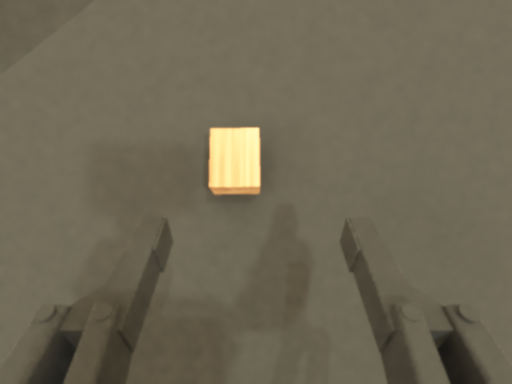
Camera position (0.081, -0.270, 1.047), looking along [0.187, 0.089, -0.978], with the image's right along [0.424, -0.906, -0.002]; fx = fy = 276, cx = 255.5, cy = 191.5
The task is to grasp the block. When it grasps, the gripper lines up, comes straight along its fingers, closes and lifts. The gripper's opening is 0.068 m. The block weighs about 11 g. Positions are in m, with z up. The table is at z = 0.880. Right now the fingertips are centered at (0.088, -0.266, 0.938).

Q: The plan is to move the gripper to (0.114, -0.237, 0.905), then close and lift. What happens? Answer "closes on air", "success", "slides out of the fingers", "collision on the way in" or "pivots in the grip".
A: slides out of the fingers

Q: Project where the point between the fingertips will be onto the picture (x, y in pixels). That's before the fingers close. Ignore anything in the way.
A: (228, 168)

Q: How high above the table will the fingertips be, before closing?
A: 0.025 m

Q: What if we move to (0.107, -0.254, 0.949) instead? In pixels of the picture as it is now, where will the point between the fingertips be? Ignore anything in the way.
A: (247, 168)

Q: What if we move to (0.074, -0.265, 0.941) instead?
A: (237, 262)

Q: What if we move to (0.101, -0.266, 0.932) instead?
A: (269, 203)
